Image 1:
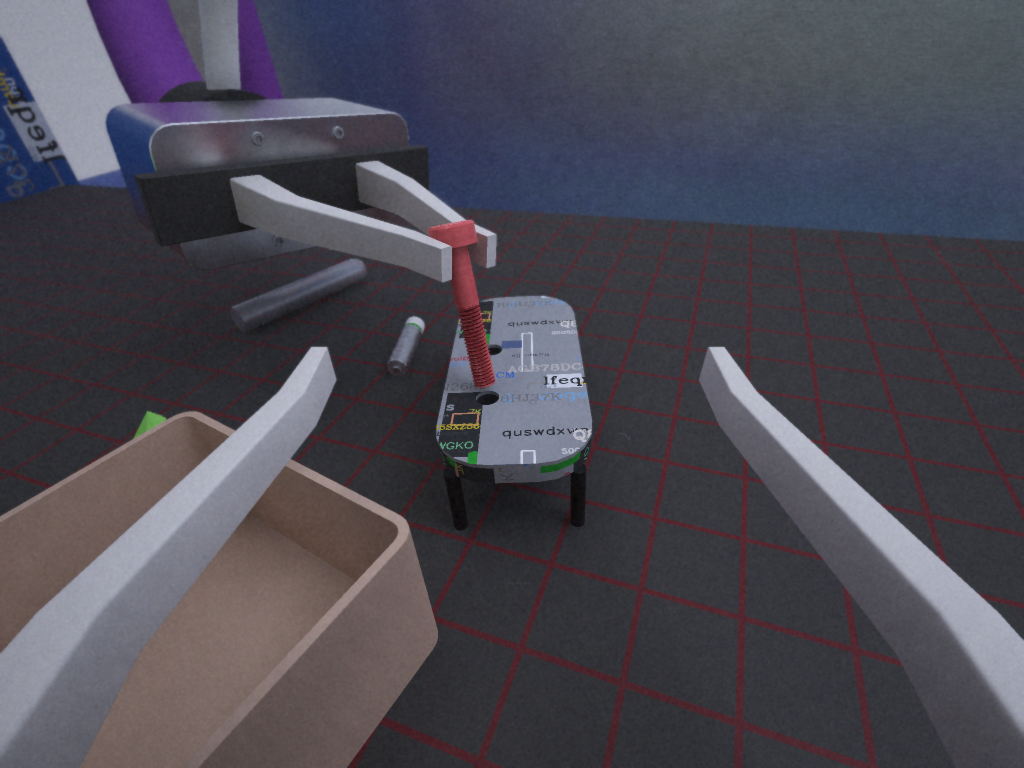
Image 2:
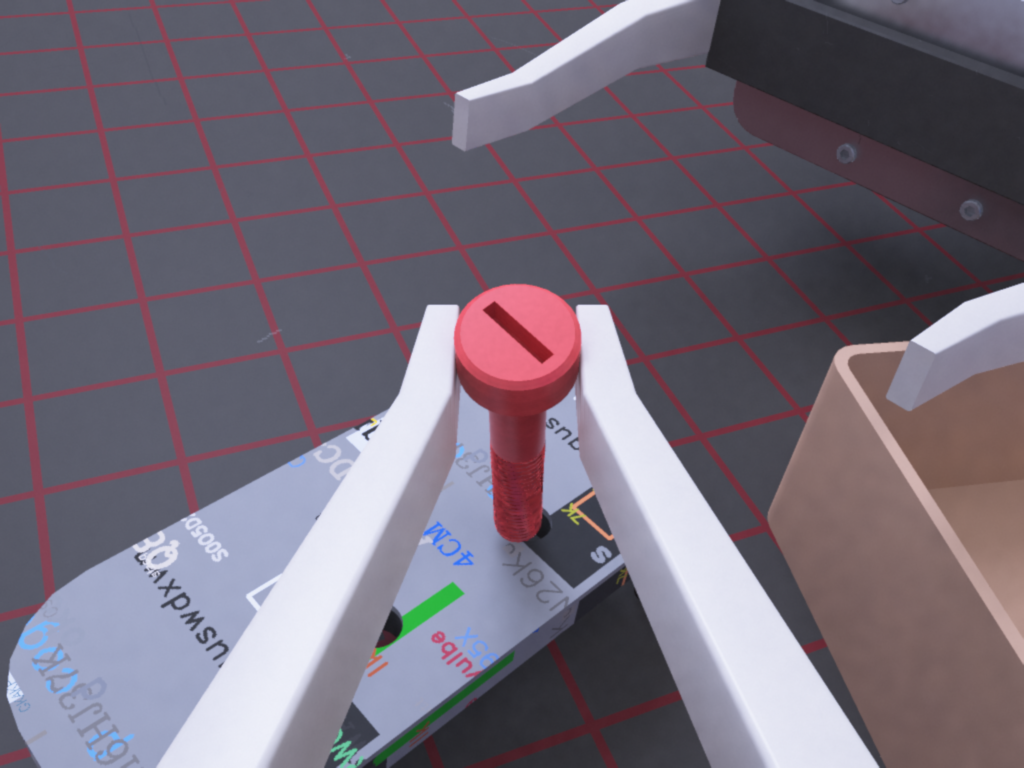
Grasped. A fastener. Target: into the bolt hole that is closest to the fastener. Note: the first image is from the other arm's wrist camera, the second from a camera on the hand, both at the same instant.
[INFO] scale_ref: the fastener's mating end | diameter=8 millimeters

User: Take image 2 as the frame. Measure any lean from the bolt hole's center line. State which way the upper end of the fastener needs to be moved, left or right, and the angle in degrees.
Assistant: Right, 4 degrees

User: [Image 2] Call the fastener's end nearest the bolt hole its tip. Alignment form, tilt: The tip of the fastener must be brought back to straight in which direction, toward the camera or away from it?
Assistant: The tip must be brought back 16° toward the camera.

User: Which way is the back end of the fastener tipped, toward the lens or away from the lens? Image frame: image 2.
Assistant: Toward the lens

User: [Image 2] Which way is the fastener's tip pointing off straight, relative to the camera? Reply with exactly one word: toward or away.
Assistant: away

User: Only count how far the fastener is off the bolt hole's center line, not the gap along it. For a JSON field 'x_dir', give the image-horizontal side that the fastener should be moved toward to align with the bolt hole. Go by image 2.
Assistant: right

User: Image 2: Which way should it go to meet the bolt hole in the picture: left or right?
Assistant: Right

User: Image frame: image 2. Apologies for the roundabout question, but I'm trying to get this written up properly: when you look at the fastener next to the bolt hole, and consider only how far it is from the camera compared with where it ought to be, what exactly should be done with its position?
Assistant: Move it farther from the camera
